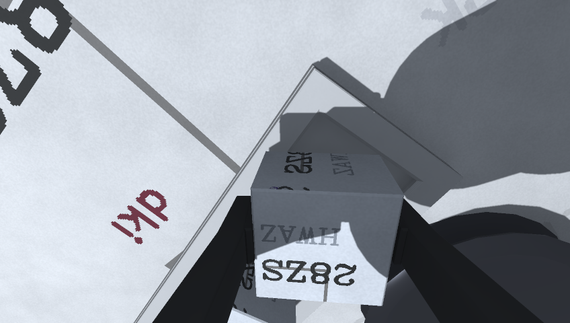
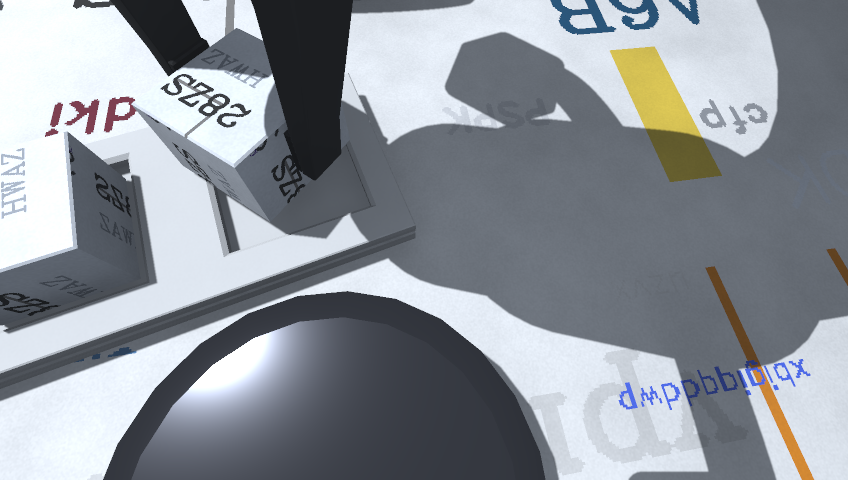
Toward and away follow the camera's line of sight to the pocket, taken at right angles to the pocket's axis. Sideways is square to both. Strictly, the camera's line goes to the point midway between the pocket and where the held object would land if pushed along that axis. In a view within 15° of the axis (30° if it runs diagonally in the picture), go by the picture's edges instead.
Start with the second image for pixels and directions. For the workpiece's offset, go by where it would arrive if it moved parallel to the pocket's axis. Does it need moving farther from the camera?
No.

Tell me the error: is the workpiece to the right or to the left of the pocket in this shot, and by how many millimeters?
To the left, 1.7 millimeters

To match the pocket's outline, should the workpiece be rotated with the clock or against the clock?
with

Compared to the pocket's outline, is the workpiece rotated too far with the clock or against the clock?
against

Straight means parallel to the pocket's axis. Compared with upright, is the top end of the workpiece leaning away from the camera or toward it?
away

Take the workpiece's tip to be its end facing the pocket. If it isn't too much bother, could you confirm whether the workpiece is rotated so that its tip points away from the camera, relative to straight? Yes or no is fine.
No

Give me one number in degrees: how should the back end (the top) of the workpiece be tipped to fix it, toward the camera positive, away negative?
+5°
